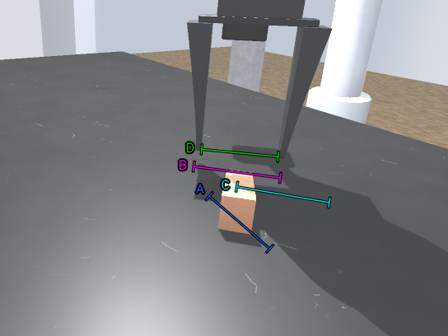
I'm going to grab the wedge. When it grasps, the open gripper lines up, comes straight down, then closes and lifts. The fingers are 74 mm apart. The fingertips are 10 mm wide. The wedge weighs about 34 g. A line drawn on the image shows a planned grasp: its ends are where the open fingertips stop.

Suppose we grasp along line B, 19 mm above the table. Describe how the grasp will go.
The fingers miss it, and close on air.
